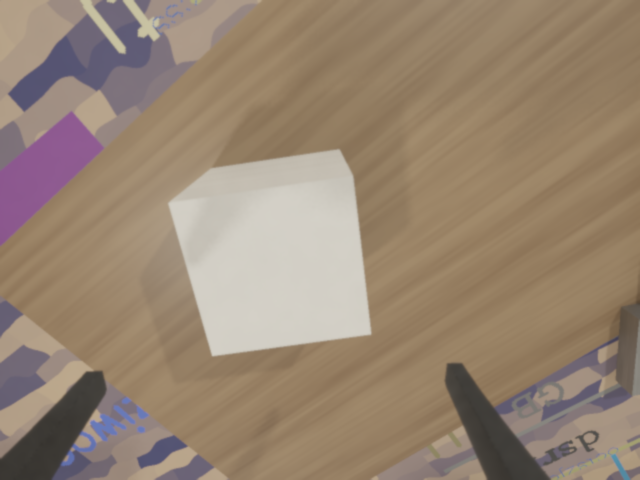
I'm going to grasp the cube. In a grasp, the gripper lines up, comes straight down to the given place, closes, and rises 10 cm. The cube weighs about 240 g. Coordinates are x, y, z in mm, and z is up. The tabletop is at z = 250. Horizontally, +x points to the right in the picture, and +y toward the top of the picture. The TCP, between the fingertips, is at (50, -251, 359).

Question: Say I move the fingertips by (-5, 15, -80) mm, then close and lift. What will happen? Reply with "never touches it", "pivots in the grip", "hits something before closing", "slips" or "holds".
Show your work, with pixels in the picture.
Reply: Open fingertips: (173, 233) and (383, 230)
Their height above the table: 29 mm
Way in: clear.
The fingers overlap it by 36 mm from their tips.
Width at the pads: 65 mm
Once gripped, the pads press on it about 10° from head-on.
Weight: about 240 g
Center of mass: (282, 242), 4 mm horizontally from the middle of where it's gripped
The pads can hold that.
Answer: holds
